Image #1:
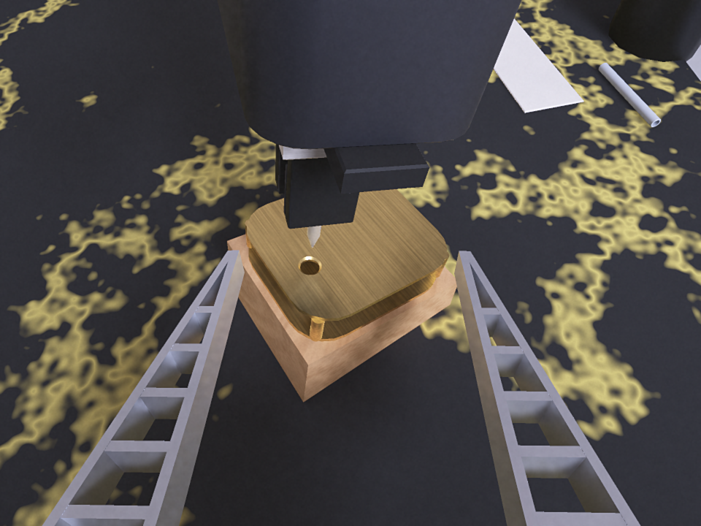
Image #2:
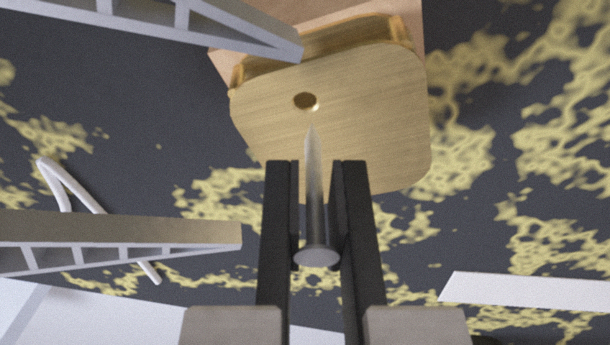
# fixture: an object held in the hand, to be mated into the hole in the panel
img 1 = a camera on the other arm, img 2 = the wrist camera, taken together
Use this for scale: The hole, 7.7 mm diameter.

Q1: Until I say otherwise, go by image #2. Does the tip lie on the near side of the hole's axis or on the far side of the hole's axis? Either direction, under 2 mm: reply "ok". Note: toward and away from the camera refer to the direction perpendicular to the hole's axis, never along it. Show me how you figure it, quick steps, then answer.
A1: Image #2: tip at [312, 123], hole at [305, 103]
Image #1: tip at [312, 246], hole at [309, 265]
Let g be the gap along the axis, d the offset away from image #2's camera, and s the offset to the right in image #2
s ≈ 2.0 mm
In image #2 it looks 6.5 mm out along the axis: 0.65 g + 0.76 d - 0.01 s = 6.5
In image #1 it looks 0.1 mm across the axis (right is positive): 0.94 d - 0.33 s = 0.1
Solving: g = 9.1 mm, d = 0.8 mm
So: ok
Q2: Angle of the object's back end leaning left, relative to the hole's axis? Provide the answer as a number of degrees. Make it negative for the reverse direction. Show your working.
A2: Tip at [312, 123]
30 mm back along its center line: [314, 204]
If it were straight, that would be at [314, 204]
The difference has a component of 0.0 px right
At about 3.85 px/mm, that's 0.0 / 3.85 = 0.0 mm
Its back end leans asin(0.0 / 30) = 0° that way
So: 0
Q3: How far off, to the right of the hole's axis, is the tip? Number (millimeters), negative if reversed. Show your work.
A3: Tip at [312, 123], hole at [305, 103]
Gap along the axis ≈ 9.0 mm
Pushed straight in, it lands at [311, 104]
Its miss has a component of 6.1 px right
Scale that way ≈ 3.05 px/mm
Offset = 6.1 / 3.05 = 2.0 mm
So: 2.0
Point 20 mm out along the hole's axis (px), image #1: [313, 231]
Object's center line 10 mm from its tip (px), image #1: [314, 229]
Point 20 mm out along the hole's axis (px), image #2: [306, 148]
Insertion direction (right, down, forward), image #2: [0.00, -0.78, 0.62]
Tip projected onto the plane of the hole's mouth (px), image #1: [310, 261]
